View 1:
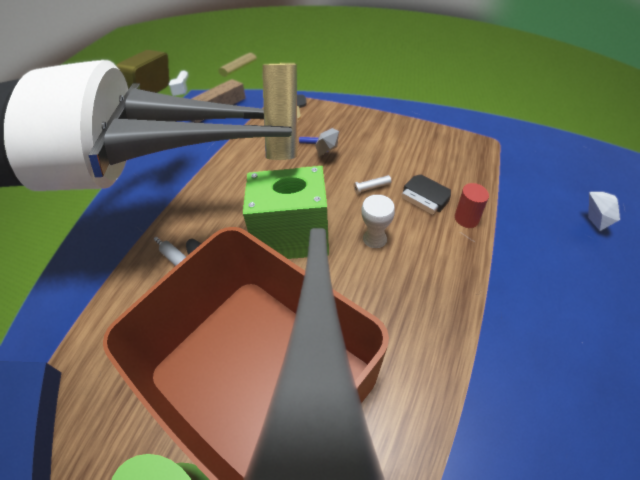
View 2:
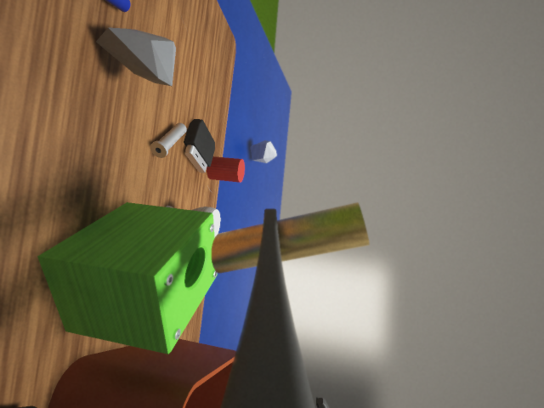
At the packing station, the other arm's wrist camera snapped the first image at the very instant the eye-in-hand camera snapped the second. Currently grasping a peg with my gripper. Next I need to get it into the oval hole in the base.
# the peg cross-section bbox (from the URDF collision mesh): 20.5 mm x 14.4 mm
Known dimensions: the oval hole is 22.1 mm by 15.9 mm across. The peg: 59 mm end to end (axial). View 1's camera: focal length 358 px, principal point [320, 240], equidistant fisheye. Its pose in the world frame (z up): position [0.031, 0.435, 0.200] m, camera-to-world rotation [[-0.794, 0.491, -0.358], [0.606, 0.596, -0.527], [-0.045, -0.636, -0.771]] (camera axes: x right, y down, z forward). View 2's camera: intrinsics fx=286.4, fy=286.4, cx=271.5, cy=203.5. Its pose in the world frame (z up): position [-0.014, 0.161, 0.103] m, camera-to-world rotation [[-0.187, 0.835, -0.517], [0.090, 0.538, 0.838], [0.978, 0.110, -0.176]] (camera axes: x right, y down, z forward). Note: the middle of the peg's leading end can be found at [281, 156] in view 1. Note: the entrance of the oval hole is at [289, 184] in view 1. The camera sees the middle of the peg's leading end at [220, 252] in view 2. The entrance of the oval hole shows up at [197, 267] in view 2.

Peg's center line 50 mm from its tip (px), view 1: [279, 78]
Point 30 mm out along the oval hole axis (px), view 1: [284, 146]
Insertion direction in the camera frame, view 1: [0.05, 0.64, 0.77]
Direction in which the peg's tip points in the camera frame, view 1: [-0.01, 0.86, 0.52]
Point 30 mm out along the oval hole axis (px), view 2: [260, 277]
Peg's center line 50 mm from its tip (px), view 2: [339, 227]
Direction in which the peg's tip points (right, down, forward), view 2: [-0.95, 0.23, 0.23]
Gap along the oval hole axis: 13.4 mm
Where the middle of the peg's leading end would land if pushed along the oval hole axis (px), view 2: [191, 248]
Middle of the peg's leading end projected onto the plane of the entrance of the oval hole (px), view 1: [283, 172]
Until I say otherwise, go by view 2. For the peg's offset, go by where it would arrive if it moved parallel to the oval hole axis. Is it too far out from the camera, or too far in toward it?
Too far in toward the camera, 10.5 mm.
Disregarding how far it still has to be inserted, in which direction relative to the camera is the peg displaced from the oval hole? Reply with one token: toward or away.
toward
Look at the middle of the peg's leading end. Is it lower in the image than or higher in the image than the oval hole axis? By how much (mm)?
Higher, 7.7 mm
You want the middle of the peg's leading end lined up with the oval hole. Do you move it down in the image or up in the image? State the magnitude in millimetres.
Down, 7.7 mm
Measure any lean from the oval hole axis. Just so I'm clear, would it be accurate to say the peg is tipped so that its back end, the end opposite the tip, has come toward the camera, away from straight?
Yes
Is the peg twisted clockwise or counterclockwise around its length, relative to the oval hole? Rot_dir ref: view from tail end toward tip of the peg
Counterclockwise
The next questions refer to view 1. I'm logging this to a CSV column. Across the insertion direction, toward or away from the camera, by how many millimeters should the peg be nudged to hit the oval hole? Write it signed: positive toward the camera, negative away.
12.8
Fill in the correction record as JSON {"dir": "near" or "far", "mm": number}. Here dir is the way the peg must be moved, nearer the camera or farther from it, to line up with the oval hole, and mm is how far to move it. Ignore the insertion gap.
{"dir": "near", "mm": 12.8}
